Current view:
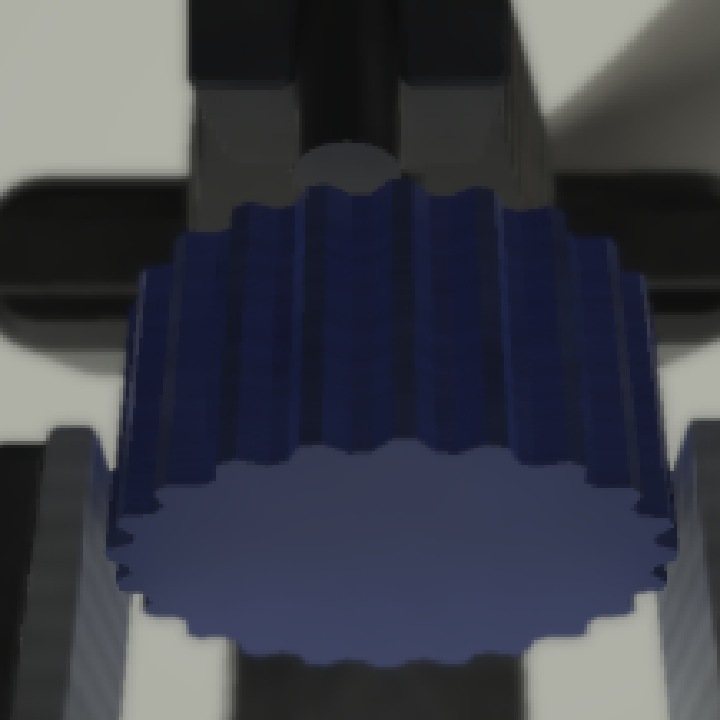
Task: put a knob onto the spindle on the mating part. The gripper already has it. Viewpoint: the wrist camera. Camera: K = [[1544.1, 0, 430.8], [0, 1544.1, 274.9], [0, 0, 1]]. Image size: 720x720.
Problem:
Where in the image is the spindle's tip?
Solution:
(347, 174)
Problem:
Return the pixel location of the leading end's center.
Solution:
(392, 334)
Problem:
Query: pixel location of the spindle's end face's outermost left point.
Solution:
(294, 174)
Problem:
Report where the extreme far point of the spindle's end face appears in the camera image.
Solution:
(348, 206)
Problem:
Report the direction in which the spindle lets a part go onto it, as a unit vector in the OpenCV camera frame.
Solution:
[-0.02, -0.84, 0.55]
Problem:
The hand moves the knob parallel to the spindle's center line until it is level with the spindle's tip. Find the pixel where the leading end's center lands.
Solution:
(390, 162)
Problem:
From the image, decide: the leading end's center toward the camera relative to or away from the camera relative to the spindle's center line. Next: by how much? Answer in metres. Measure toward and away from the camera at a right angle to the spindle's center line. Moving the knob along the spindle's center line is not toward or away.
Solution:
toward, 0.0013 m
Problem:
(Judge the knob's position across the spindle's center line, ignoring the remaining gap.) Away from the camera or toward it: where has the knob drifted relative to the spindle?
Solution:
Toward it
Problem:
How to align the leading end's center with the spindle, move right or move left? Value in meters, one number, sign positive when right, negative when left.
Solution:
-0.0025
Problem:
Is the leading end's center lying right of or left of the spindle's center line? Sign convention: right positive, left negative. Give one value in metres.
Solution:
0.0025
